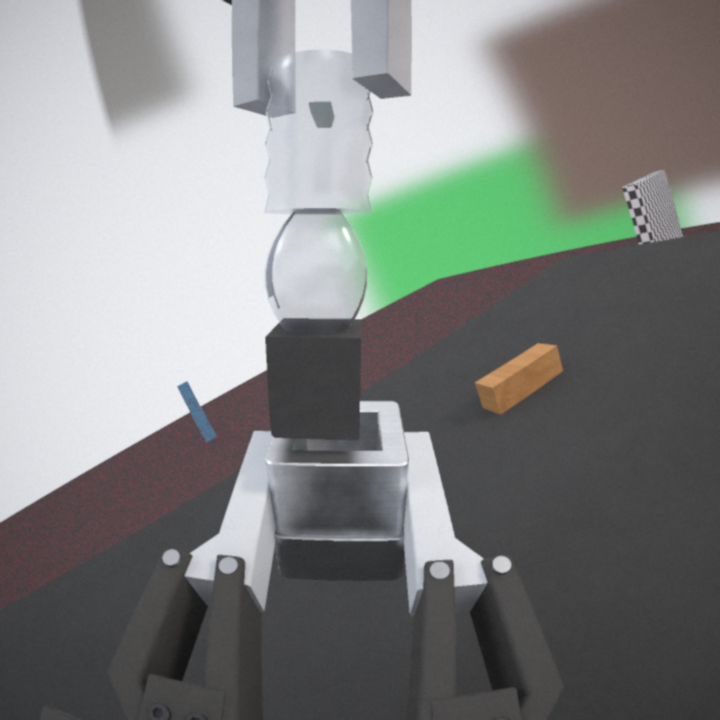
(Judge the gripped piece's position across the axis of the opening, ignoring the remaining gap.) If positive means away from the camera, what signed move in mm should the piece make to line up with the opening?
+1.6 mm
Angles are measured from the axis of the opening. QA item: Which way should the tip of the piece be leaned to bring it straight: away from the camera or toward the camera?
The tip should be leaned 3° away from the camera.
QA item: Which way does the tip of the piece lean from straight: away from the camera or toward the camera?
The tip leans 3° toward the camera.
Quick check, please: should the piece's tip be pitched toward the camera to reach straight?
No
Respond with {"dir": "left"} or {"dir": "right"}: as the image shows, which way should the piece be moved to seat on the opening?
{"dir": "right"}
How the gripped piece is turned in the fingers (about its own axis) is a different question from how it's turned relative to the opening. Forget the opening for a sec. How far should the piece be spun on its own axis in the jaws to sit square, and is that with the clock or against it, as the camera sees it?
23 degrees with the clock
